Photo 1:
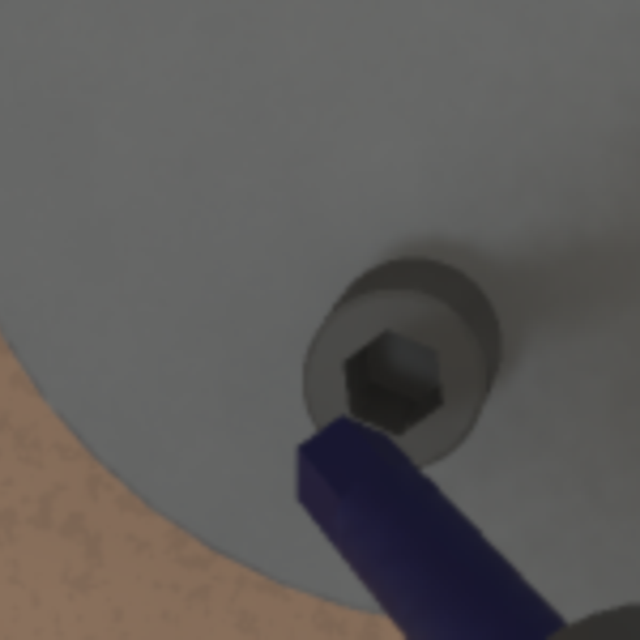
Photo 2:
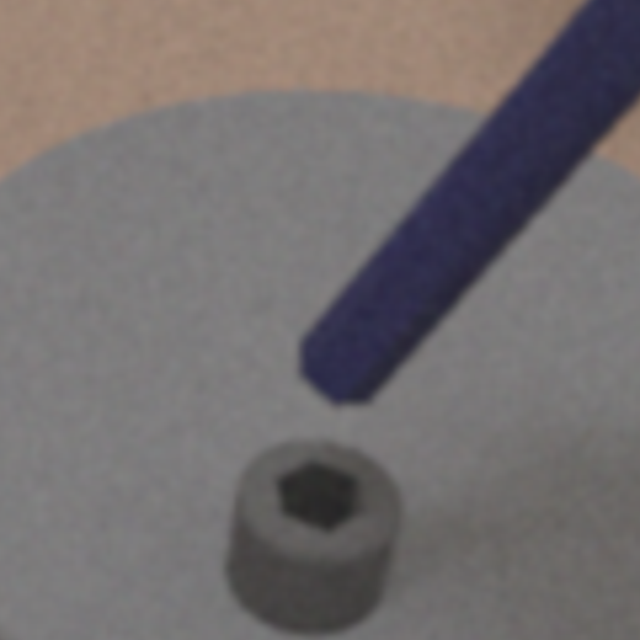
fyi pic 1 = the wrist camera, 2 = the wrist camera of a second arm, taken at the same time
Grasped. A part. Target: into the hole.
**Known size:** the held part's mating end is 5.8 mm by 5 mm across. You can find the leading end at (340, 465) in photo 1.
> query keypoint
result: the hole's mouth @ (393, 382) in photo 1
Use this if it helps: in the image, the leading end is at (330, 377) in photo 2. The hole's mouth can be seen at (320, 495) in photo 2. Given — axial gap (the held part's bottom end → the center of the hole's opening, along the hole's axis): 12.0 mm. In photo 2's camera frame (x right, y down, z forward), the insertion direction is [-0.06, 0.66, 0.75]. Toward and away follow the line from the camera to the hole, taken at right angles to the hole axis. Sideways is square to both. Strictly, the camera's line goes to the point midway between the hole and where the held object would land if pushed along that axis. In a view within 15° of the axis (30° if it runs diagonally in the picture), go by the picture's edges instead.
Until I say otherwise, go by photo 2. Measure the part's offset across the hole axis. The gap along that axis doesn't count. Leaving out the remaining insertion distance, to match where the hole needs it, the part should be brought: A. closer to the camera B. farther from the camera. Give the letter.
B
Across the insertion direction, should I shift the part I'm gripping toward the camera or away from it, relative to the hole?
I should shift it away from the camera.
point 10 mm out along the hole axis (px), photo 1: (364, 435)
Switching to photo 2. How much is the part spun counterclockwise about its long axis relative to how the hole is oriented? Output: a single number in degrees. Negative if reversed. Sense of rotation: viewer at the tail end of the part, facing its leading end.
-7
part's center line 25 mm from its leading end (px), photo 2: (577, 91)
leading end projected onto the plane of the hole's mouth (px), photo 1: (377, 400)
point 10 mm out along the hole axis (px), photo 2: (341, 388)
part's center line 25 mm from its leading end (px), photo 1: (476, 622)
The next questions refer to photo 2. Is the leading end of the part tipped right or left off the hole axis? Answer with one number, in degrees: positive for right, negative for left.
-24
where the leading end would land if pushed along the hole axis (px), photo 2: (306, 506)
